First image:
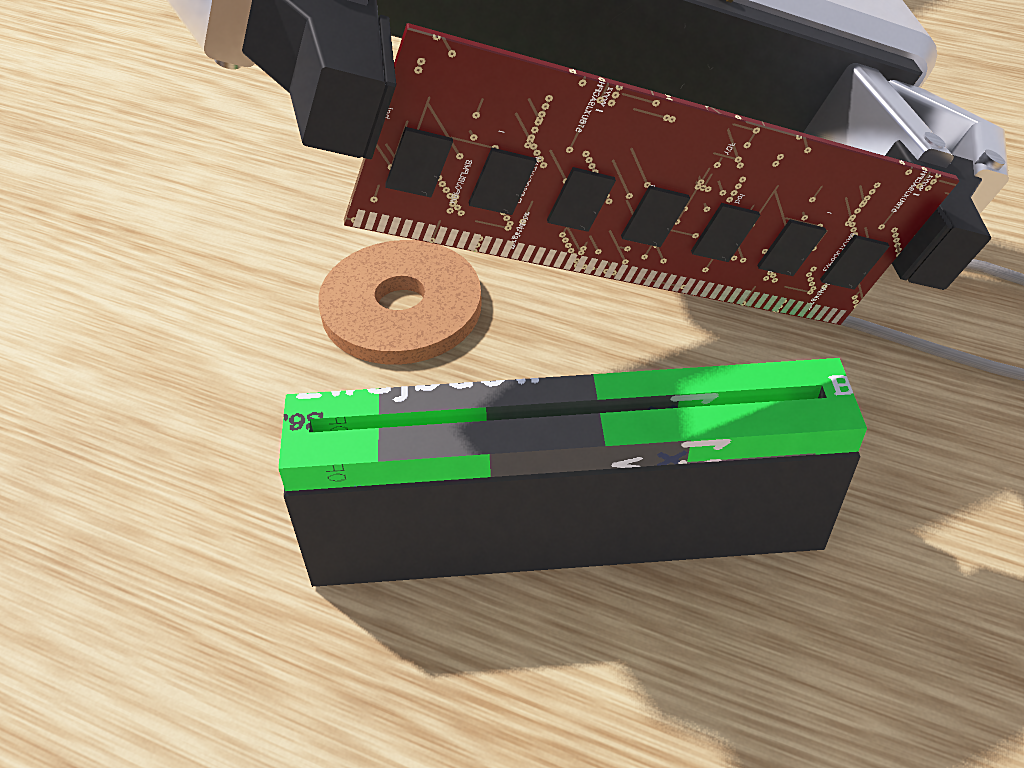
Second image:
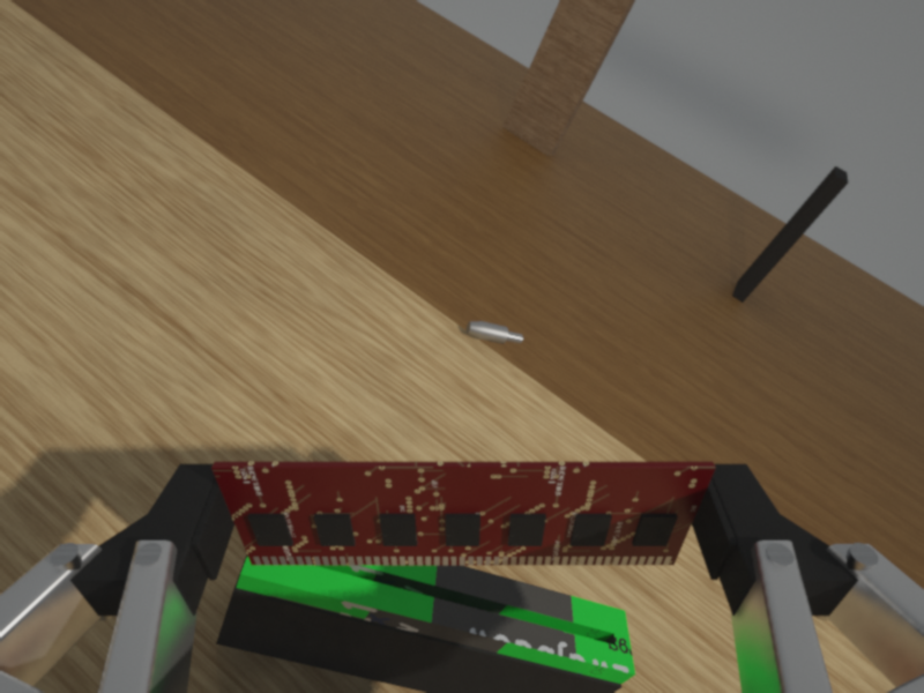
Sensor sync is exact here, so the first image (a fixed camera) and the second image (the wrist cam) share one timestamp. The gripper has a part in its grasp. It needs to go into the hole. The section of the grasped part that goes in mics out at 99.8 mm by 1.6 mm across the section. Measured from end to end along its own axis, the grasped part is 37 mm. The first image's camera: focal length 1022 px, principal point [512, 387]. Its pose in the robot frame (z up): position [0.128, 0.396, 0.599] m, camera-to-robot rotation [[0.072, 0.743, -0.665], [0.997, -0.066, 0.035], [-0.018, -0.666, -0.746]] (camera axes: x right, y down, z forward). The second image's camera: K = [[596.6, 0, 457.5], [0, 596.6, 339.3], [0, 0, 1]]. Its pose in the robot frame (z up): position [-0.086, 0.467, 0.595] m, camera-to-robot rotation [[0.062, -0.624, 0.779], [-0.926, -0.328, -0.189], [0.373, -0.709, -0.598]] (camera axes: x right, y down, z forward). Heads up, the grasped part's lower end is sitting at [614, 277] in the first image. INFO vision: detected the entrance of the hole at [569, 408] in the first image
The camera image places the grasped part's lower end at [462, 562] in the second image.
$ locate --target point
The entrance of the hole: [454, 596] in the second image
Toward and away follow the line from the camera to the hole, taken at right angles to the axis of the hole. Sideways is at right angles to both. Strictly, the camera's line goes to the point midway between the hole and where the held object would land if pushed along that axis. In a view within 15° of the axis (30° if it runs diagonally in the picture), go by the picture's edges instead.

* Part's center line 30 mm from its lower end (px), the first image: [693, 143]
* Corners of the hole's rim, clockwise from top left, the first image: [314, 418], [817, 385], [822, 398], [313, 432]
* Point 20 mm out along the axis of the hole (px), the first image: [571, 336]
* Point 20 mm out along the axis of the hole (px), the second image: [482, 561]
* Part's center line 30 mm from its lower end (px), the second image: [463, 484]
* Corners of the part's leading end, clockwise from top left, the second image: [264, 559], [660, 559], [662, 566], [262, 566]
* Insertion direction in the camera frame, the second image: [-0.37, 0.71, 0.60]
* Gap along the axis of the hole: 2.76 cm
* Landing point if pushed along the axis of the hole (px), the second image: [423, 613]
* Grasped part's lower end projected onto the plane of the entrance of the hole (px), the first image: [606, 380]

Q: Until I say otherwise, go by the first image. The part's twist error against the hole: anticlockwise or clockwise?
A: The twist error is anticlockwise.

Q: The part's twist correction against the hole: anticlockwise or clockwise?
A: The twist correction is clockwise.

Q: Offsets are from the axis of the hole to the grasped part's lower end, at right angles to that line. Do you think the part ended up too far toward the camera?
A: No

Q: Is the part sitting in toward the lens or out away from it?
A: out

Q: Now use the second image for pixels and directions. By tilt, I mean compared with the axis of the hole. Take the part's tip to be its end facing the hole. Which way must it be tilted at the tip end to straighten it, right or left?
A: left

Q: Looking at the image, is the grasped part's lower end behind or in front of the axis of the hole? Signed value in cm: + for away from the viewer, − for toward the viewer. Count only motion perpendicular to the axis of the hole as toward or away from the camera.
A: -1.01

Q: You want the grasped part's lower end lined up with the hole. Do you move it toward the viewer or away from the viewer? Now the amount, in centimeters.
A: Away, 1.01 cm

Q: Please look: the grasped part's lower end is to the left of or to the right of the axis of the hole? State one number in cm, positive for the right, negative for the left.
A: -0.36

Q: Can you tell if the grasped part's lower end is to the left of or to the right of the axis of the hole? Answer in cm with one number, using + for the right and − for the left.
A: -0.36
